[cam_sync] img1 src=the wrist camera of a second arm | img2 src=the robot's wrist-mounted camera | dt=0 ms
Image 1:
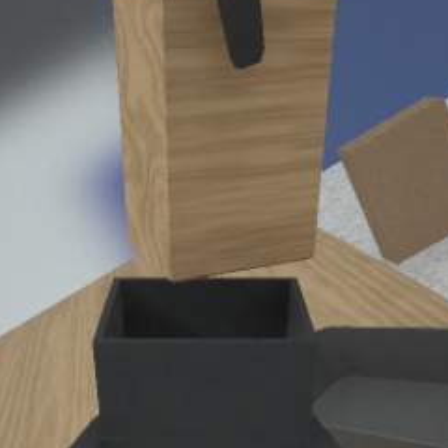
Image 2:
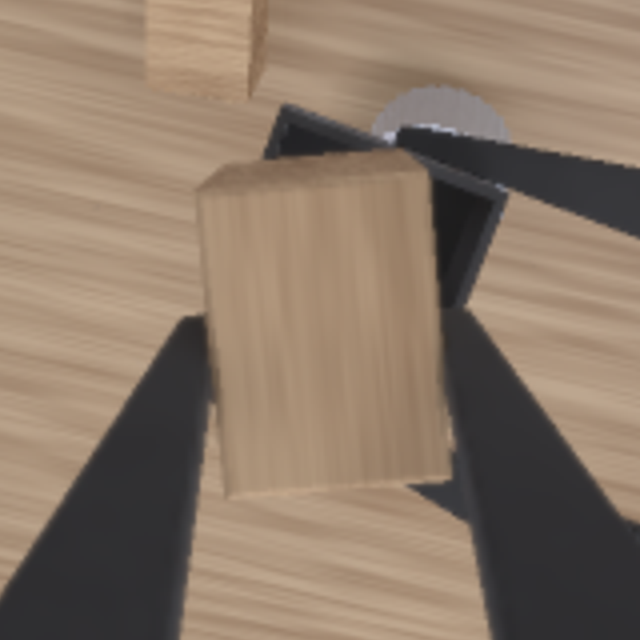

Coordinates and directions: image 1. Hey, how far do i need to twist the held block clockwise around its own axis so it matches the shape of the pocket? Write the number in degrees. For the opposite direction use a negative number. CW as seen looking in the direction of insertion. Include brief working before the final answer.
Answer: Across its tip, its midline runs from (151, 264) to (280, 244)
Matched to the pocket, that would run from (147, 254) to (290, 254)
So it's rolled about 26° counterclockwise
Answer: 26
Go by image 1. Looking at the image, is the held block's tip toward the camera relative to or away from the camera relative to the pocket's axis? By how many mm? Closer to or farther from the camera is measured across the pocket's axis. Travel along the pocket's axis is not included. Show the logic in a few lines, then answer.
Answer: Tip at (218, 254), pocket at (205, 306)
Gap along the axis ≈ 10.2 mm
Pushed straight in, it lands at (218, 299)
Its miss has a component of 7.2 px away from the camera
Scale that way ≈ 1.82 px/mm
Offset = 7.2 / 1.82 = 4.0 mm
Answer: away, 4.0 mm
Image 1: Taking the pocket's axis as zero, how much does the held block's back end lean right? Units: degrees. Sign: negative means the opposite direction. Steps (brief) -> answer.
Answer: Tip at (218, 254)
30 mm back along its center line: (220, 100)
If it were straight, that would be at (220, 100)
The difference has a component of 0.0 px right
At about 5.32 px/mm, that's 0.0 / 5.32 = 0.0 mm
Its back end leans asin(0.0 / 30) = 0° that way
Answer: 0
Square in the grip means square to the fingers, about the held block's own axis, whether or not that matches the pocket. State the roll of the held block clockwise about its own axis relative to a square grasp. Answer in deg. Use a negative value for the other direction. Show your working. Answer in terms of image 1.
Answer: Across its tip, its midline runs from (151, 264) to (280, 244)
Square in the fingers, that would run from (150, 263) to (282, 245)
So it's rolled about 3° counterclockwise
Answer: -3
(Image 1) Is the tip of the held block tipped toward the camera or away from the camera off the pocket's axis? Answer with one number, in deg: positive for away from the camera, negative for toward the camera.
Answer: 0
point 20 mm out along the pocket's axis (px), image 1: (205, 212)
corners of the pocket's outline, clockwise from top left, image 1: (120, 279), (290, 279), (308, 338), (102, 338)
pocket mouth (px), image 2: (342, 292)
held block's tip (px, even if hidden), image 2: (323, 273)
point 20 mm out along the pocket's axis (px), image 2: (344, 315)
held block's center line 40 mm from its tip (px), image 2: (324, 323)
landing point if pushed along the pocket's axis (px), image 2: (323, 264)
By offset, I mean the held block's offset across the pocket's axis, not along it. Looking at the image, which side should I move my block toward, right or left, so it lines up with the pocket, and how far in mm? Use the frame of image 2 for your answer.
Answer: Right, 2.7 mm
